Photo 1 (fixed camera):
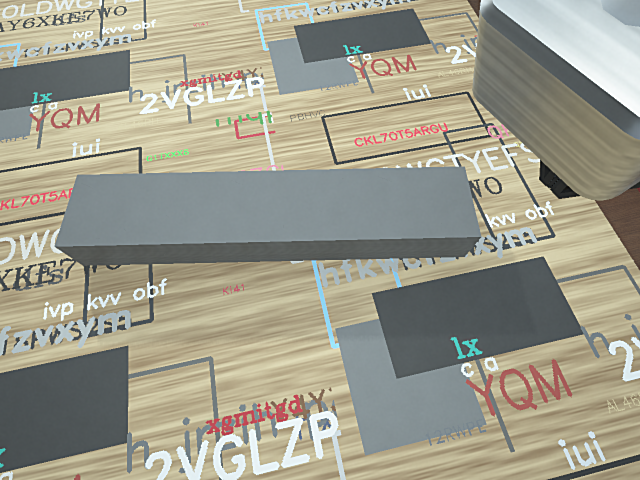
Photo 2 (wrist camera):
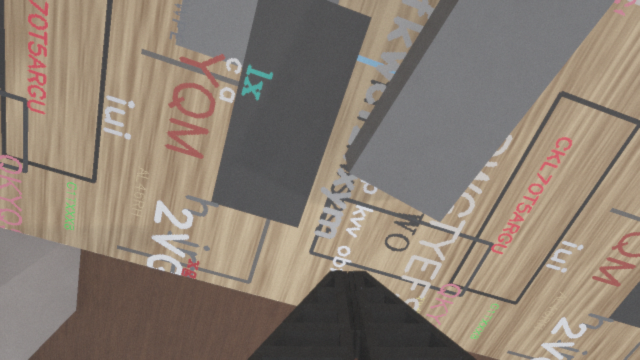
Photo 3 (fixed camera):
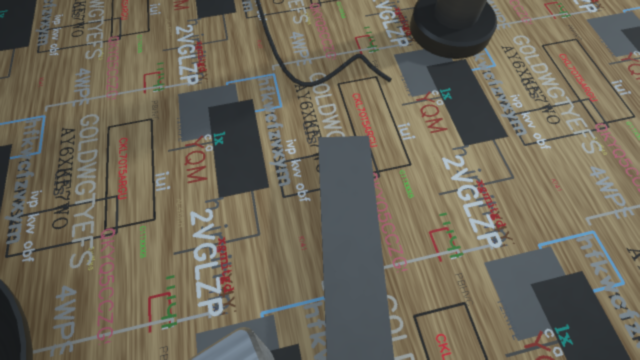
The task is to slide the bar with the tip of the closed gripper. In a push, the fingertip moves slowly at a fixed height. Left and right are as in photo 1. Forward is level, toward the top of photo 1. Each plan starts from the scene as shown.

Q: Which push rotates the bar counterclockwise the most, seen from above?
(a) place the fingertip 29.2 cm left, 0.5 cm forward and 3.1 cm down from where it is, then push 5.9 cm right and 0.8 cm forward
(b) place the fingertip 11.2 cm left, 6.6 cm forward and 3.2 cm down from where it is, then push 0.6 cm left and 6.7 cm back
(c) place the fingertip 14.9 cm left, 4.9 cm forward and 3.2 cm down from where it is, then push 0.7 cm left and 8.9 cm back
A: (c)
